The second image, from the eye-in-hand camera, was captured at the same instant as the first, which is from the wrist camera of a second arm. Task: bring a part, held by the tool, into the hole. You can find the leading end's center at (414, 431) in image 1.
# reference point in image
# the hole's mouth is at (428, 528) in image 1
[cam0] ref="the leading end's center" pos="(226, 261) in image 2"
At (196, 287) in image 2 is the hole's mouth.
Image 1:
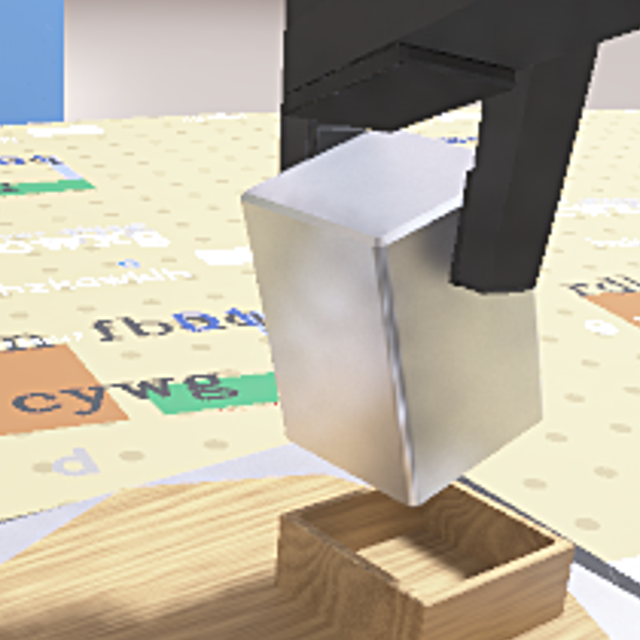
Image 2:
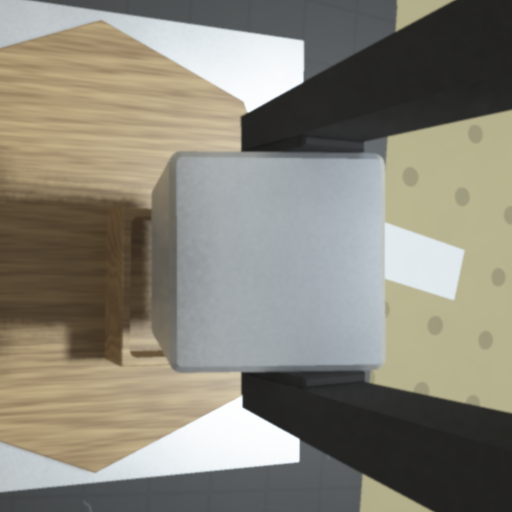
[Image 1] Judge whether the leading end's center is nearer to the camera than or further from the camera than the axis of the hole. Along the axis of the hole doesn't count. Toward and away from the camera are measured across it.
further
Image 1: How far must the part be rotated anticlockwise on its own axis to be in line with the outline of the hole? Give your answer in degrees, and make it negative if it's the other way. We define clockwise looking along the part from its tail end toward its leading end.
-1
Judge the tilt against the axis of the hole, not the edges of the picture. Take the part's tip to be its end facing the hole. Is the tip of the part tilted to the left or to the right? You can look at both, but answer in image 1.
The tip is tilted to the right.
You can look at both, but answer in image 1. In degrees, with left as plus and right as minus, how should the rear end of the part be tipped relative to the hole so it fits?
-11°
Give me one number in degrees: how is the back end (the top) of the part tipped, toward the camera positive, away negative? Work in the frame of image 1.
+12°
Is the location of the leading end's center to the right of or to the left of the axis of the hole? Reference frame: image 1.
left
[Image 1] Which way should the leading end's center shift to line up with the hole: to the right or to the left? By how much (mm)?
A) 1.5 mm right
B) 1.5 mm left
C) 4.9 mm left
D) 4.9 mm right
D
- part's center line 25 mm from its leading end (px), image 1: (401, 323)
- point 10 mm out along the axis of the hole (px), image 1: (433, 484)
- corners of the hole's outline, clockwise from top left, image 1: (295, 514), (430, 472), (559, 542), (425, 596)
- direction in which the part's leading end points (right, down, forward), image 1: [0.21, 0.80, 0.56]
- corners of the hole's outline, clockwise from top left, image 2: (131, 216), (257, 221), (256, 353), (129, 358)
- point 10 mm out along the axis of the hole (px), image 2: (210, 288)
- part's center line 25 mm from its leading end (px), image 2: (245, 261)
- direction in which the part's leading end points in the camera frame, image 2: [-0.08, 0.01, 1.00]
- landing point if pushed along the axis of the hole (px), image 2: (197, 261)
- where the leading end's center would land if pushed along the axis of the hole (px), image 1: (405, 514)
